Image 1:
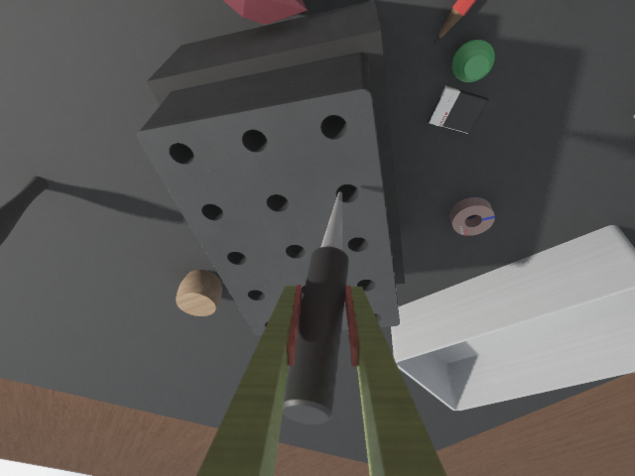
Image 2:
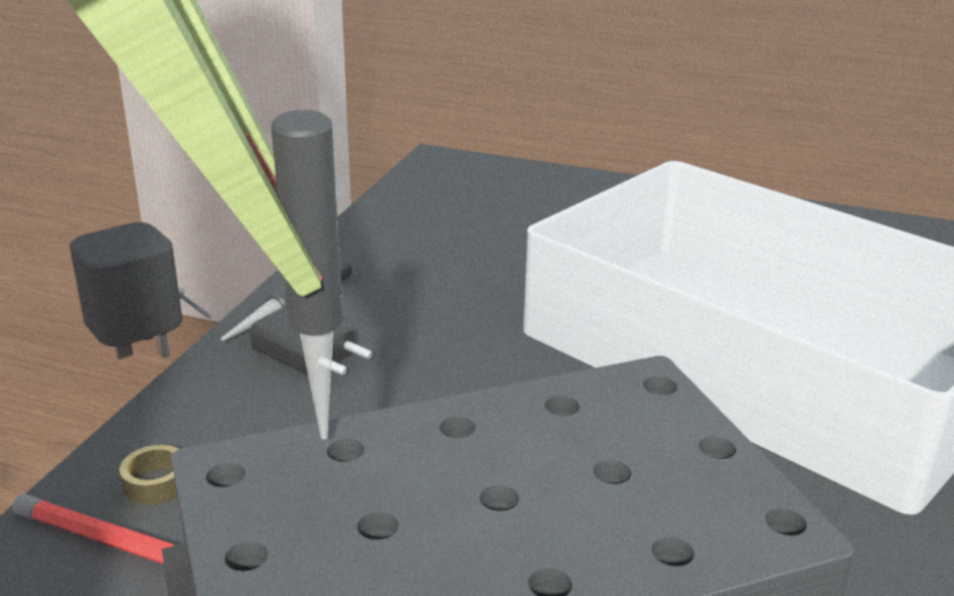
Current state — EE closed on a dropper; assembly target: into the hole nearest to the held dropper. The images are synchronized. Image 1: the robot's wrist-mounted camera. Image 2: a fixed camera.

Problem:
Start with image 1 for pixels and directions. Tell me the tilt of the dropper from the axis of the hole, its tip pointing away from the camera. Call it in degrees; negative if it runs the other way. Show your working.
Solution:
Tip at (340, 193)
50 mm back along its center line: (327, 274)
If it were straight, that would be at (338, 275)
The difference has a component of 0.4 px closer to the camera
At about 1.74 px/mm, that's 0.4 / 1.74 = 0.2 mm
Its back end leans asin(0.2 / 50) = 0° that way
=> 0

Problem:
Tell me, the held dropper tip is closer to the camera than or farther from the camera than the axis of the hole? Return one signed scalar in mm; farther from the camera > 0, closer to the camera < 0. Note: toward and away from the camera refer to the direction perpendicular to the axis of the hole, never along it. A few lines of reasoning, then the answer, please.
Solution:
Image 1: tip at (340, 193), hole at (347, 193)
Image 2: tip at (324, 437), hole at (345, 450)
Let g be the gap along the axis, d the offset away from image 1's camera, and s the offset to the right in image 1
s ≈ -3.4 mm
In image 1 it looks -0.1 mm out along the axis: 0.61 g + 0.79 d + 0.01 s = -0.1
In image 2 it looks 4.3 mm out along the axis: 0.8 g + 0.02 d + 0.6 s = 4.3
Solving: g = 8.1 mm, d = -6.3 mm
=> -6.3

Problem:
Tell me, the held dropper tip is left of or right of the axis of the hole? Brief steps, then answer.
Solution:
Tip at (340, 193), hole at (347, 193)
Gap along the axis ≈ 8.1 mm
Pushed straight in, it lands at (340, 183)
Its miss has a component of 7.0 px left
Scale that way ≈ 2.05 px/mm
Offset = 7.0 / 2.05 = 3.4 mm
=> left

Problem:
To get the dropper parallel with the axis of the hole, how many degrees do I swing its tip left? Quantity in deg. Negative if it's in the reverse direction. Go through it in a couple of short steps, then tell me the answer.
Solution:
Tip at (340, 193)
50 mm back along its center line: (327, 274)
If it were straight, that would be at (338, 275)
The difference has a component of 10.8 px left
At about 2.68 px/mm, that's 10.8 / 2.68 = 4.0 mm
Its back end leans asin(4.0 / 50) = 5° that way, so its tip points right
=> 5
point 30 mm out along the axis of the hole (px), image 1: (347, 235)
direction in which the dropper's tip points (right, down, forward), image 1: [0.14, -0.69, 0.71]
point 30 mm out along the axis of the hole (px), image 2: (341, 367)
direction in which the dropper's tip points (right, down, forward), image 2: [-0.03, 0.83, 0.56]
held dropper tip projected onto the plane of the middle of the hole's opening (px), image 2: (325, 459)
